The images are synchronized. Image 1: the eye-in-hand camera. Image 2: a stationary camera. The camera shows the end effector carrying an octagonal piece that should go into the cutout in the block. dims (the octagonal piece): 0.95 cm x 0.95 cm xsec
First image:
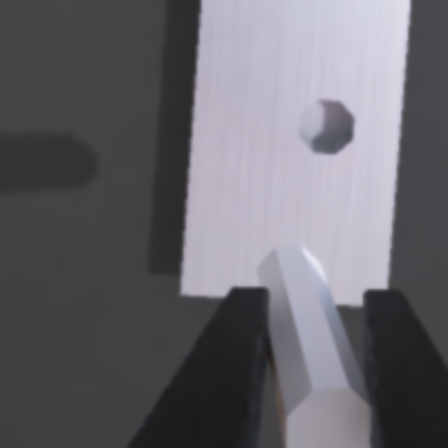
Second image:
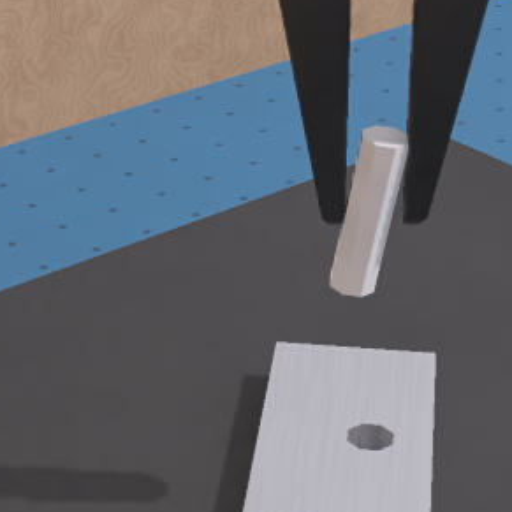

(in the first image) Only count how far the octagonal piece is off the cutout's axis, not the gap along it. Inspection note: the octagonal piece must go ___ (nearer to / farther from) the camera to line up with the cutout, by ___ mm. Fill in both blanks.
Nearer to, 8.6 mm

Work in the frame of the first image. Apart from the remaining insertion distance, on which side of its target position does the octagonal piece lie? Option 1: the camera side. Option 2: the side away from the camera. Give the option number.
2

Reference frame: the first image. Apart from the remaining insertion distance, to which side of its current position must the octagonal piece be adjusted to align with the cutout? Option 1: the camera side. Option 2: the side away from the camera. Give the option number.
1

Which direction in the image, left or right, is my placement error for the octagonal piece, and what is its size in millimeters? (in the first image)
Left, 8.1 mm

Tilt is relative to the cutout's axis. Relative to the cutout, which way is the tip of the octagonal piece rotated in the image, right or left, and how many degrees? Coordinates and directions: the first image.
Left, 8 degrees

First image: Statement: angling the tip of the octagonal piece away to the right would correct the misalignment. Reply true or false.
true

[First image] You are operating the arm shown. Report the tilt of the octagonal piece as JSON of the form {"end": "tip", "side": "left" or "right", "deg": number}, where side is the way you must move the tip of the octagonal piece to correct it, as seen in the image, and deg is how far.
{"end": "tip", "side": "right", "deg": 8}
